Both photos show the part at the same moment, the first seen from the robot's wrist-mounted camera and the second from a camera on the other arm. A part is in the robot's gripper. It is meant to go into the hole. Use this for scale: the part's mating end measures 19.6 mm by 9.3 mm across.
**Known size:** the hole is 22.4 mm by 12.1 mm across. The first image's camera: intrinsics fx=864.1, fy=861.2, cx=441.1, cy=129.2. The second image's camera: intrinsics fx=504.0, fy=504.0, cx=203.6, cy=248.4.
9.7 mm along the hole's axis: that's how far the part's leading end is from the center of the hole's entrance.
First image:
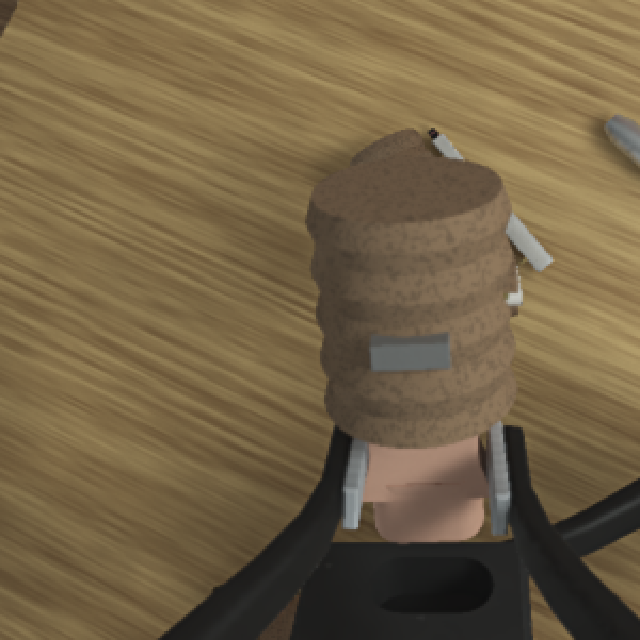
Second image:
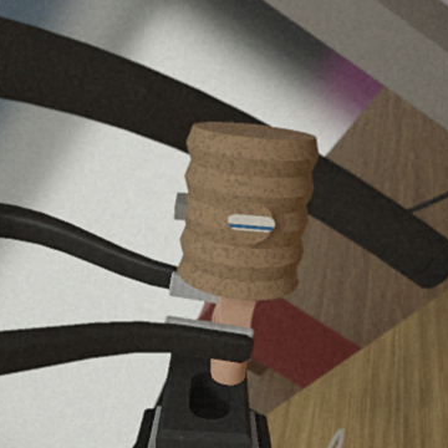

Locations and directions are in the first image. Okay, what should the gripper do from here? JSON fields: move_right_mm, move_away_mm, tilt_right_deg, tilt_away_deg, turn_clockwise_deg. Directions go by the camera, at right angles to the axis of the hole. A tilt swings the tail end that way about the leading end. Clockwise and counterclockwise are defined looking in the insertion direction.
{"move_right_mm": -0.3, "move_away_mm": -4.2, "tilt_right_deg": 1, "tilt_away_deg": -3, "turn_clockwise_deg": 2}
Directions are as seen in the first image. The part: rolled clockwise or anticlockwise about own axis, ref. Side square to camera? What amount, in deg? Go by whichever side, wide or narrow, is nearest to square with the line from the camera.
4° clockwise
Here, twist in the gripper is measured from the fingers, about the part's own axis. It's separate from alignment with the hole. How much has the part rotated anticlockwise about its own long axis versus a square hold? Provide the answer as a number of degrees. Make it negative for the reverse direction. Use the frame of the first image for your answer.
0
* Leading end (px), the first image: (429,523)
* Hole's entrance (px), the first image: (431,583)
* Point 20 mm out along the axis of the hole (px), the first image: (426,495)
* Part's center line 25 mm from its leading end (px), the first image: (421,404)
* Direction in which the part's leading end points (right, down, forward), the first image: [0.05, 0.95, 0.29]
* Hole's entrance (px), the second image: (210,393)
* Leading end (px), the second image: (226,365)
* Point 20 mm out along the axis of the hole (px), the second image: (213,332)
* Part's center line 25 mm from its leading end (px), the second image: (236,284)
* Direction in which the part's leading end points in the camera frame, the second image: [-0.09, 0.94, 0.33]
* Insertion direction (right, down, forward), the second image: [-0.04, 0.94, 0.35]
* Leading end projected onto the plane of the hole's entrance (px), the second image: (225,394)
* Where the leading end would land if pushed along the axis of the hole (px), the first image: (431,564)
